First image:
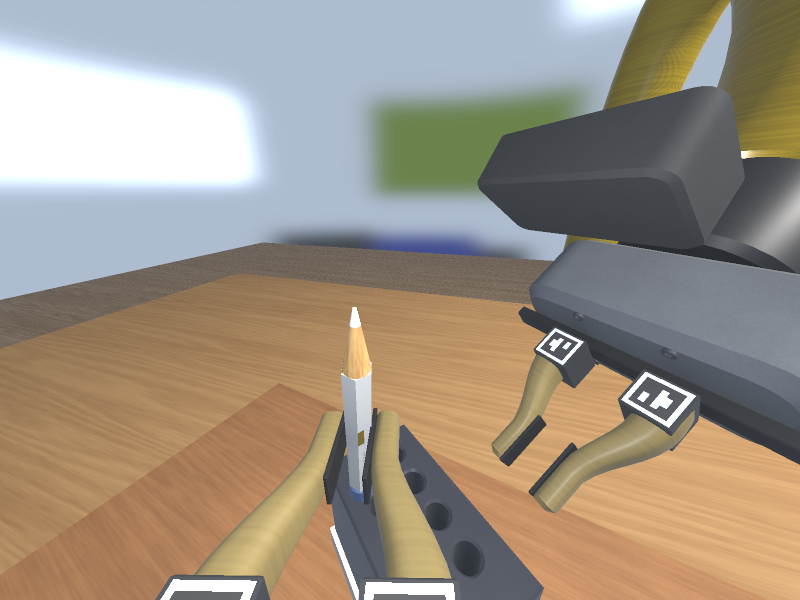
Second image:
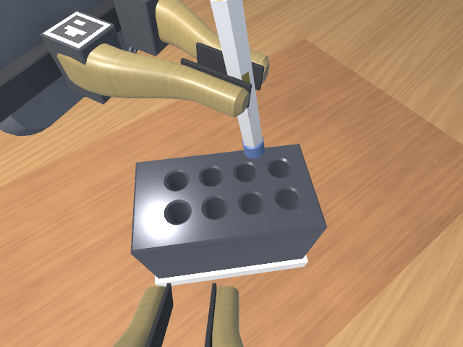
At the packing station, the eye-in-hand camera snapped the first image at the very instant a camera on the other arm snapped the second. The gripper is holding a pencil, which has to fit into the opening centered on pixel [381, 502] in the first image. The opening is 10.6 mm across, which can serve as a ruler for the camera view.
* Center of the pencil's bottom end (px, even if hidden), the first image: (361, 490)
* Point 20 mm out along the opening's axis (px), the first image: (380, 469)
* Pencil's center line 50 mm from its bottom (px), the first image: (358, 415)
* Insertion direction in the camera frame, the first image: [0.00, 0.93, 0.37]
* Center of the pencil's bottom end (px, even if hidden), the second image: (254, 151)
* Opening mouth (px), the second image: (245, 171)
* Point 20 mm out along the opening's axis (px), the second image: (247, 146)
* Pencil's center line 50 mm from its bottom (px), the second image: (237, 61)
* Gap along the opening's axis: 6.8 mm
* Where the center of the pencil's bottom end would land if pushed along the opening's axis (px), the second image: (254, 159)
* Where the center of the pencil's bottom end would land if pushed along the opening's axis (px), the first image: (362, 500)

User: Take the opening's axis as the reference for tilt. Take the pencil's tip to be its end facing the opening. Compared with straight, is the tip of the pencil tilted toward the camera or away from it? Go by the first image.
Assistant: The tip is tilted 10° away from the camera.

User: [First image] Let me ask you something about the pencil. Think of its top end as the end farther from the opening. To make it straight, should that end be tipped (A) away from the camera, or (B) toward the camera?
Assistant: A

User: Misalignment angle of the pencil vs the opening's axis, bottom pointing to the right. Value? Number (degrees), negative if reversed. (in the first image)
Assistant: -2

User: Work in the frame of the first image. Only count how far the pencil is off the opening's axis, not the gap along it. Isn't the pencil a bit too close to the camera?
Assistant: No
